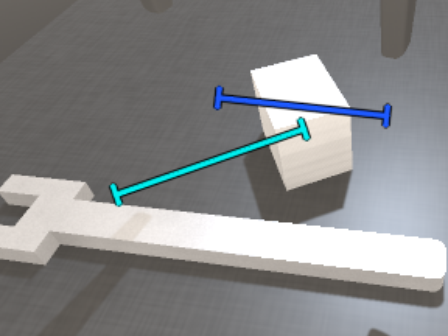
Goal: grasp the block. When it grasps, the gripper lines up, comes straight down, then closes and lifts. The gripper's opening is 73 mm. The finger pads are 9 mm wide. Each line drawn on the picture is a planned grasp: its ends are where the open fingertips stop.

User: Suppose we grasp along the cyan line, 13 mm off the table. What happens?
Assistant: A finger hits the block on the way in.
